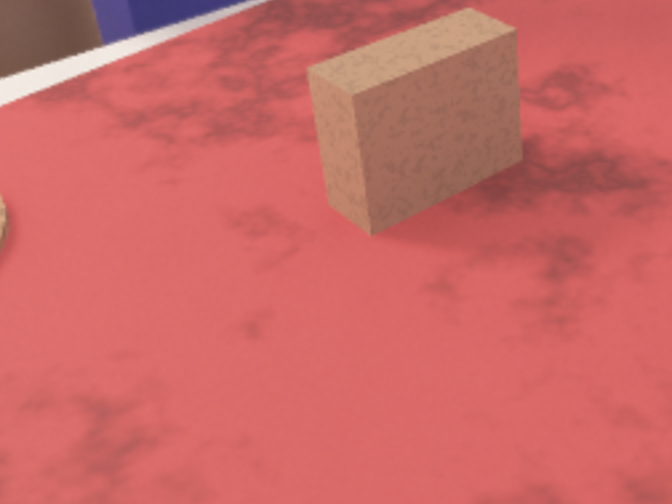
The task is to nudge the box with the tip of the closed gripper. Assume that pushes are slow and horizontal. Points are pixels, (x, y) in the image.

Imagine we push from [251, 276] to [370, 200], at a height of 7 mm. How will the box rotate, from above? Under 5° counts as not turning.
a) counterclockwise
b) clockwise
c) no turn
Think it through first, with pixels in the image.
In the image, it goes mostly right.
The center of mass is at [422, 117]. Projected to the push's height, it's at [426, 164].
The push's line passes through the center of mass.
Pushing right, through the center of mass, slides it with almost no turn.
Answer: c
